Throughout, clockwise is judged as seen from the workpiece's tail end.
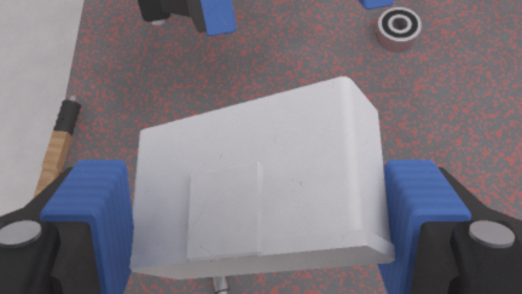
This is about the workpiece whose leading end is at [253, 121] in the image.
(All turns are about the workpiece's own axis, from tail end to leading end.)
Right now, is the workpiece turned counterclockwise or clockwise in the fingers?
Counterclockwise
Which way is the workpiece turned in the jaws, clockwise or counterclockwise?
Counterclockwise
